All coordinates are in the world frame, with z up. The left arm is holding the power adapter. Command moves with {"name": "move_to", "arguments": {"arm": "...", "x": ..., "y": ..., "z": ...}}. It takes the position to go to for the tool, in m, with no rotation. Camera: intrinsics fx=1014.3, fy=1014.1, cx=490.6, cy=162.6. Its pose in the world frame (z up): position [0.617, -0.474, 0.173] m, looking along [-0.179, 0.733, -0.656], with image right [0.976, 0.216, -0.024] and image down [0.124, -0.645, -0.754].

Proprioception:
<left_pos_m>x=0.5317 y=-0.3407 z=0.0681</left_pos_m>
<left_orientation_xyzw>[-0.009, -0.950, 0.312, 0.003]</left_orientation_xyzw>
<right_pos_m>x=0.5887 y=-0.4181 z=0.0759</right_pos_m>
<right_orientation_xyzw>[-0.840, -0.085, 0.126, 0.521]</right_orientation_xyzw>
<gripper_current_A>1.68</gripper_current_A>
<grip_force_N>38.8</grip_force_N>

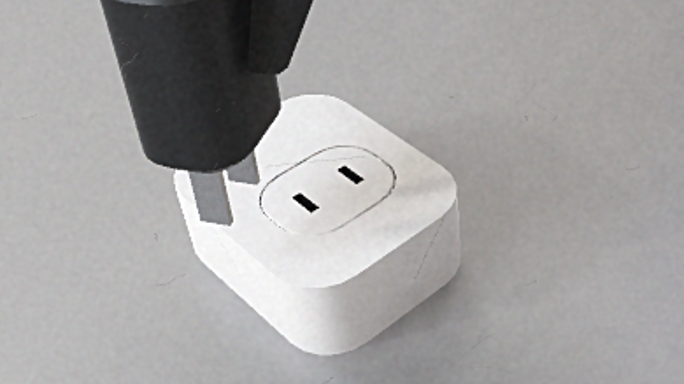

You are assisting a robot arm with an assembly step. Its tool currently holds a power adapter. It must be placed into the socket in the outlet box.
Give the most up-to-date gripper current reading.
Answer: 1.68 A
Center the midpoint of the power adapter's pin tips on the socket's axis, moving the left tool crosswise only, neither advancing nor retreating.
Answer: {"name": "move_to", "arguments": {"arm": "left", "x": 0.5422, "y": -0.3184, "z": 0.0681}}
